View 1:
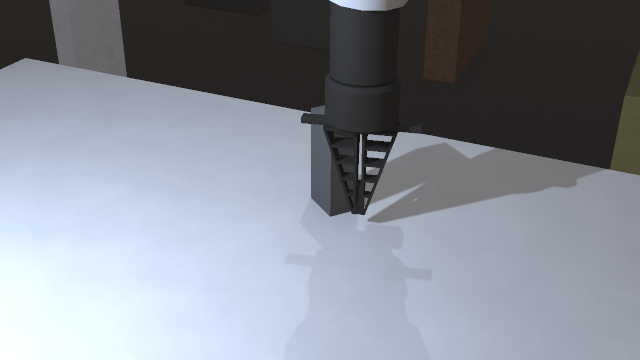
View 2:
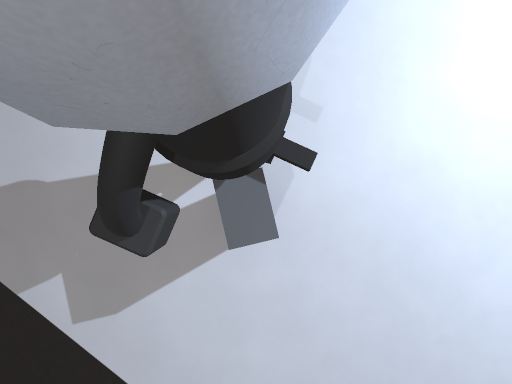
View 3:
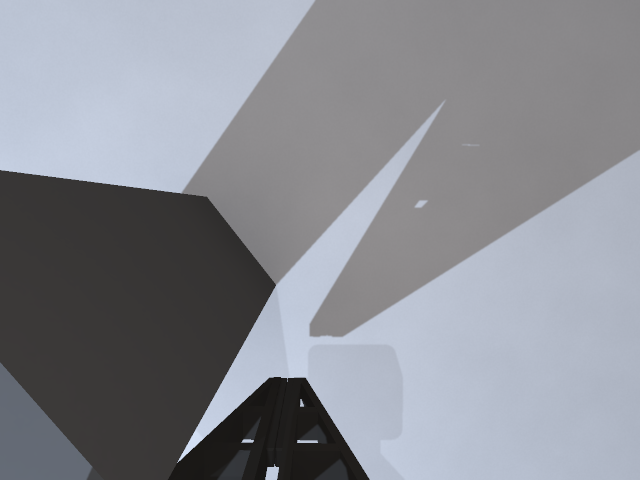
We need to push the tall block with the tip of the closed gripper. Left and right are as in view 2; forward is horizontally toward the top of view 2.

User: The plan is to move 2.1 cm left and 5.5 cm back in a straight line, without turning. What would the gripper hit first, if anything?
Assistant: The tall block
